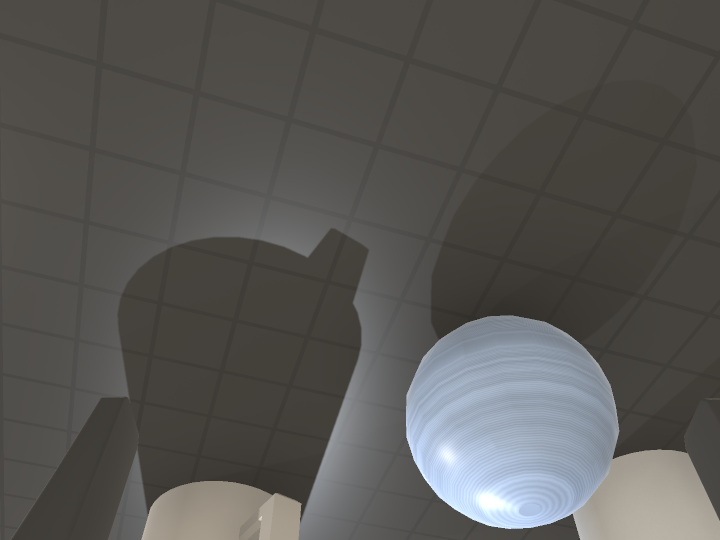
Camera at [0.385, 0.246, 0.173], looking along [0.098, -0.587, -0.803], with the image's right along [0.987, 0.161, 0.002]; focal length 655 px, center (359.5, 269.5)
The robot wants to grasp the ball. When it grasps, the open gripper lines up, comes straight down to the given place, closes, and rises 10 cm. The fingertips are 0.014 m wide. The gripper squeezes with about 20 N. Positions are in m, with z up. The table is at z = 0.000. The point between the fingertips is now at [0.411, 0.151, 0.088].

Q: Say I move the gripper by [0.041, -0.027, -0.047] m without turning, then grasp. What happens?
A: It slips out as the fingers close.
